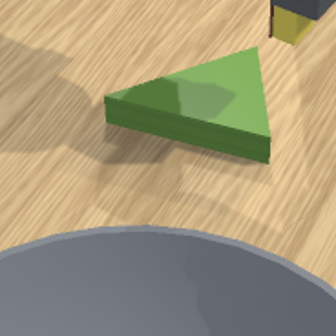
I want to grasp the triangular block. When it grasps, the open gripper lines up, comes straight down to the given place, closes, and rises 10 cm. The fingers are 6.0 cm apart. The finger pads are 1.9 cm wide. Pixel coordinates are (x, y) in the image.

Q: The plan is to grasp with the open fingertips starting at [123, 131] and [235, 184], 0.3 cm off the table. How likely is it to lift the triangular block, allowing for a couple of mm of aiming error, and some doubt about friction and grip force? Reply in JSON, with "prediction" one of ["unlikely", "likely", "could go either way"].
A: {"prediction": "unlikely"}
